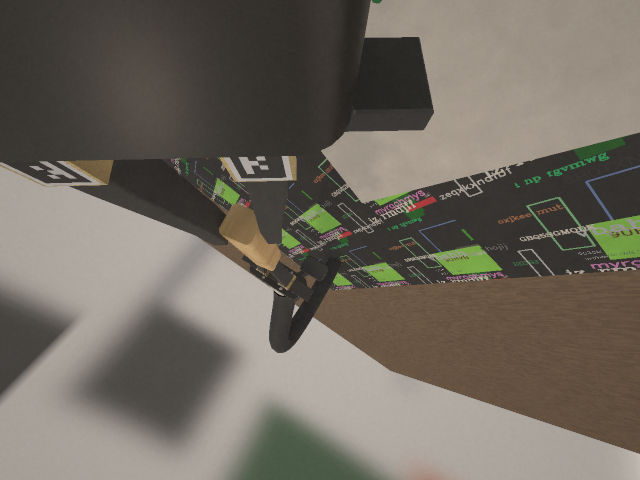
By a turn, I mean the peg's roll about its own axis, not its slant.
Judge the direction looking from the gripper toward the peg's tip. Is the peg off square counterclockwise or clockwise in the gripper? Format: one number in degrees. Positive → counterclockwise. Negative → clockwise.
-25

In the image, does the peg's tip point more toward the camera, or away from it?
away
